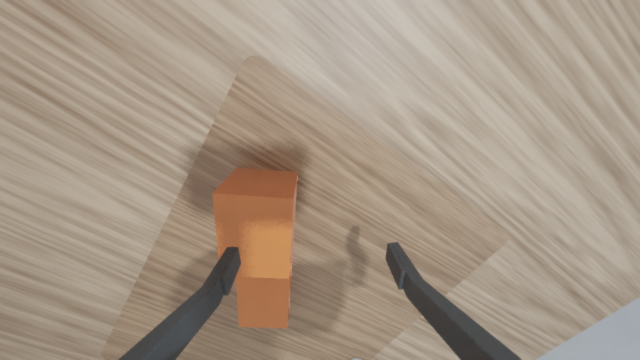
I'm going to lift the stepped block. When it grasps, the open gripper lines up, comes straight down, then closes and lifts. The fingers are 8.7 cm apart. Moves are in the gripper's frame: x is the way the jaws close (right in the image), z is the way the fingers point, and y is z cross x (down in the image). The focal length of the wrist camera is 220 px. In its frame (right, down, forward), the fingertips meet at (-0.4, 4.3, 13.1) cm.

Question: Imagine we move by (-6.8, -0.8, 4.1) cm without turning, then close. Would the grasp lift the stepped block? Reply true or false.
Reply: false

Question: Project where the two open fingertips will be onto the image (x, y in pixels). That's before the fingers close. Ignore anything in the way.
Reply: (162, 210) and (280, 207)
